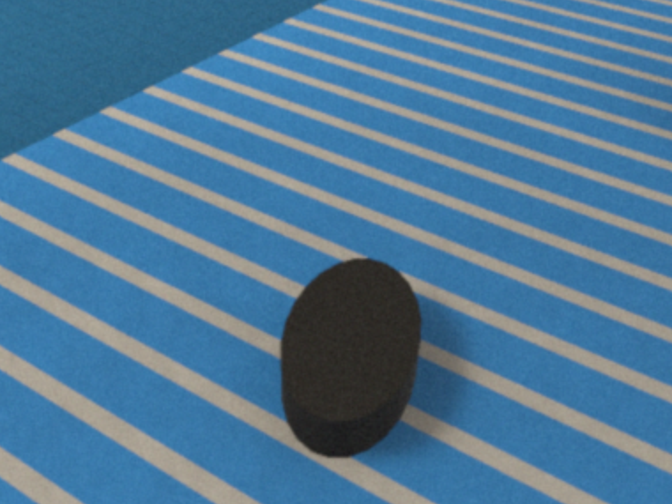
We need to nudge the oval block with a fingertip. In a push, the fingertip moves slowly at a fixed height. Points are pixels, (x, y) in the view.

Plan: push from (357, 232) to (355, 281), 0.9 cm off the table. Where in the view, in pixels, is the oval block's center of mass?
(351, 349)

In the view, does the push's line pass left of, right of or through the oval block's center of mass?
Through it

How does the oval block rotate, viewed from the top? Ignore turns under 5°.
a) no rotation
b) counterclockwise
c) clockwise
a
